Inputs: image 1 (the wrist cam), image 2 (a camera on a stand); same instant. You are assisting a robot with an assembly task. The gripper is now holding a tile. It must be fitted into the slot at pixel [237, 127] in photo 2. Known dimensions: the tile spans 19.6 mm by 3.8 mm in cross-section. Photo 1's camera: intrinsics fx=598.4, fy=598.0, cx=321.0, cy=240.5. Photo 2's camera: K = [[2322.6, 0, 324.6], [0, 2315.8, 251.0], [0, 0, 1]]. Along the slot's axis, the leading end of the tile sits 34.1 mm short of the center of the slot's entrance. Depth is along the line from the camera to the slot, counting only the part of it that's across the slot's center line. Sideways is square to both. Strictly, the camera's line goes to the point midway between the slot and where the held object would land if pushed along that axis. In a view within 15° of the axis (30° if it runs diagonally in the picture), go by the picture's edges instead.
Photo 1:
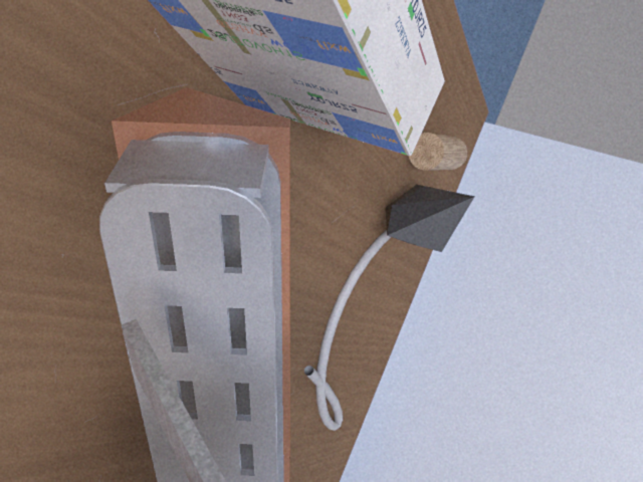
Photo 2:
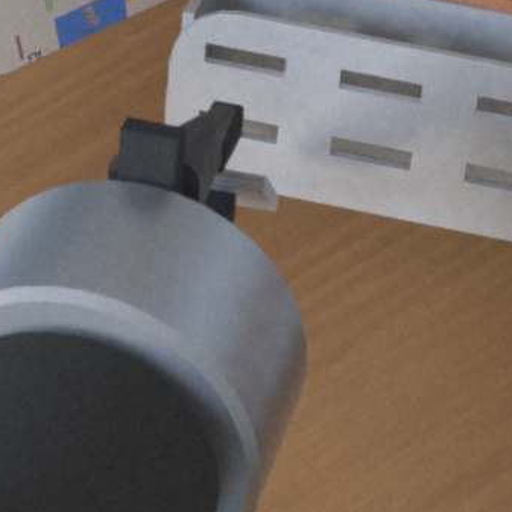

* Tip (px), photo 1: [134, 346]
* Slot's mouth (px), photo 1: [163, 242]
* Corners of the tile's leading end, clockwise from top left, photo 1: [120, 324], [135, 318], [147, 366], [134, 372]
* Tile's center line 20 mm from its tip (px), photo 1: [165, 403]
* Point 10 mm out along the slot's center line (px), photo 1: [154, 263]
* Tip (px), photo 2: [239, 198]
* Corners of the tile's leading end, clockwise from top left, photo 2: [201, 184], [278, 196], [276, 211], [199, 199]
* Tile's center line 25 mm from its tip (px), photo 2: [233, 191]
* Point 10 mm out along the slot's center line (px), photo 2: [229, 145]
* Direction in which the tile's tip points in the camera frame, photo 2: [0.02, 0.04, 1.00]
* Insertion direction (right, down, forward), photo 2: [0.20, -0.51, 0.84]
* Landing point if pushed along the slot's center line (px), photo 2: [268, 134]
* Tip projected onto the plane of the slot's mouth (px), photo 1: [165, 264]
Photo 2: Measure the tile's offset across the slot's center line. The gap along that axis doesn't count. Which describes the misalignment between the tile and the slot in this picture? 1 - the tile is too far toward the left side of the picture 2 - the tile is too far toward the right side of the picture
2
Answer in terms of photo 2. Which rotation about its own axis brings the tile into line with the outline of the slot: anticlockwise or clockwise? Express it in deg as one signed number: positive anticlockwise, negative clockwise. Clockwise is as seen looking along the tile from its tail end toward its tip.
-0.9
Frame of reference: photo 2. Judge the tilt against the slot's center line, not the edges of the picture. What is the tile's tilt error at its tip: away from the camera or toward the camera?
The tip is off by 34.7° away from the camera.
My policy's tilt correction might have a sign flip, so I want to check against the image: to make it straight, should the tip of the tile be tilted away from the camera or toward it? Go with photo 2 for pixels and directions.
The tip should be tilted toward the camera.
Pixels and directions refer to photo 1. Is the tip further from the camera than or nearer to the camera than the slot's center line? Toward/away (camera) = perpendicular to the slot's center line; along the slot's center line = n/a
Further
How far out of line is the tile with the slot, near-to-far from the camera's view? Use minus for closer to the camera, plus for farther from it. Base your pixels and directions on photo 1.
+7.8 mm
